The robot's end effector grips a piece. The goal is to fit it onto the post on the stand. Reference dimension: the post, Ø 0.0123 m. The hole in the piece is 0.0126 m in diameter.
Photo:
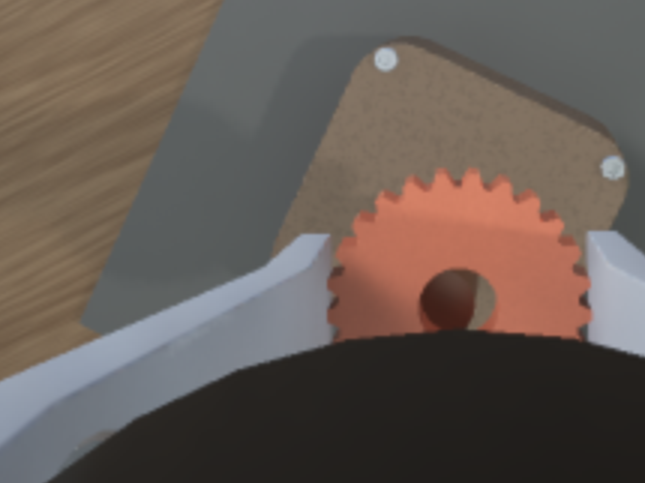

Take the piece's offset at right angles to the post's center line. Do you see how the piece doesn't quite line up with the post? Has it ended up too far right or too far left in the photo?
It's ended up too far right.

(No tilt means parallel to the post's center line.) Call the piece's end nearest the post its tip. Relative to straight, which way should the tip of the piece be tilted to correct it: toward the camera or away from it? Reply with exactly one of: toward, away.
toward

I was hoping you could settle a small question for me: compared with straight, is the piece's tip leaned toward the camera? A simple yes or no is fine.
No

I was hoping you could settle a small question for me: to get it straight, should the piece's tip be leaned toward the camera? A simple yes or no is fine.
Yes

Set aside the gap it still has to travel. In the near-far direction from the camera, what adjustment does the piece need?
Move it farther from the camera.

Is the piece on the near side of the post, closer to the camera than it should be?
Yes

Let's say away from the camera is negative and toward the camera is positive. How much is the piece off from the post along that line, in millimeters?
+4 mm
